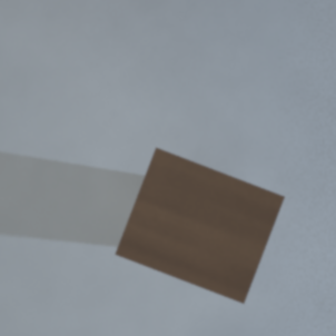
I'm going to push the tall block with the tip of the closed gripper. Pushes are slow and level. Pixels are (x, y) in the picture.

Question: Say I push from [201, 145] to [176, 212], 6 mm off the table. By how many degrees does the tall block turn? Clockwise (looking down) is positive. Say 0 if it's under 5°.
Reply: -25

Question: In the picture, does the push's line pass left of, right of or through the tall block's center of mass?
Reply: Left of it

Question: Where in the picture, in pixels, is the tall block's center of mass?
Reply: [197, 220]

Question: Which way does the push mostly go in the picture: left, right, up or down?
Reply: down
